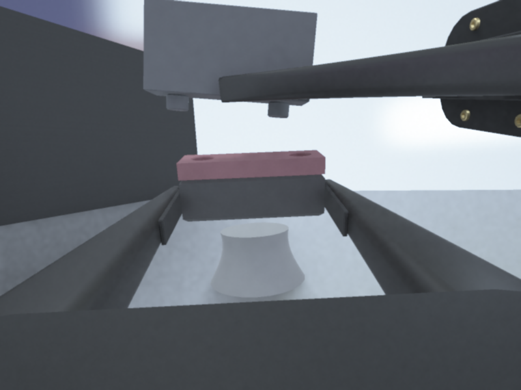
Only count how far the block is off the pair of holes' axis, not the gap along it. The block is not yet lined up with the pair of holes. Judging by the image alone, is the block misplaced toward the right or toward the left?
Toward the left
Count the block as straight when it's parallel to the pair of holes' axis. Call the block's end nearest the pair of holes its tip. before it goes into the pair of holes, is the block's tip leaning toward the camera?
yes
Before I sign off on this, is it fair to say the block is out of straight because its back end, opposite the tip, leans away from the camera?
Yes
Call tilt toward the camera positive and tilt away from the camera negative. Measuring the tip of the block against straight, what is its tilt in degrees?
+7°
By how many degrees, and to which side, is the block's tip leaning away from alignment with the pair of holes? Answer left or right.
6 degrees, left
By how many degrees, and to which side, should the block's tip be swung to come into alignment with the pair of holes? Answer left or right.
6 degrees, right
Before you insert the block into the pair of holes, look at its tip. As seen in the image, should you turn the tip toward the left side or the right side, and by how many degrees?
The right side, 6 degrees
